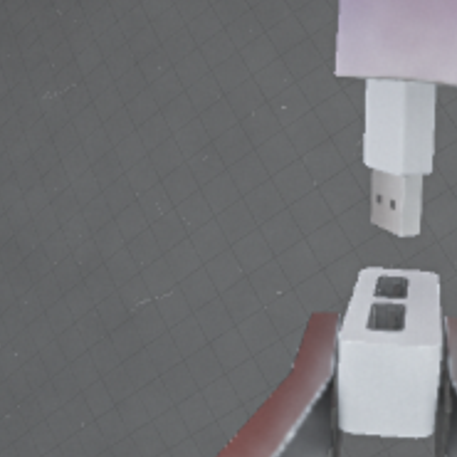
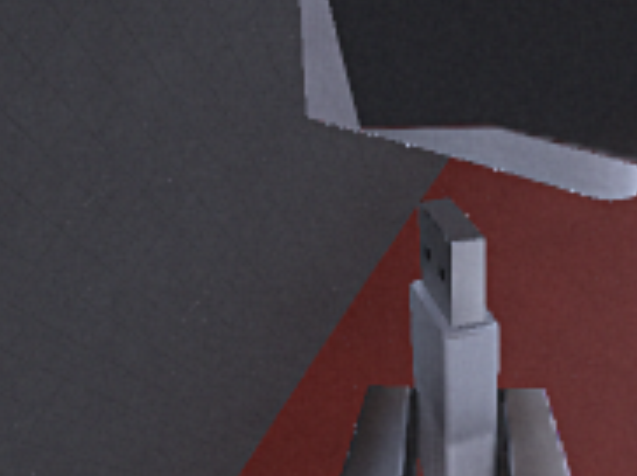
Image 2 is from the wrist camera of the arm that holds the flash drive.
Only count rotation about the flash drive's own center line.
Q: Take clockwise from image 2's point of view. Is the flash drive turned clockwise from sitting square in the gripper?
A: No

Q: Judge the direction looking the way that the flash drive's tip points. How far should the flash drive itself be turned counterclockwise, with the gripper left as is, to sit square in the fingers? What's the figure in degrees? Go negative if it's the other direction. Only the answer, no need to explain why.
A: 21
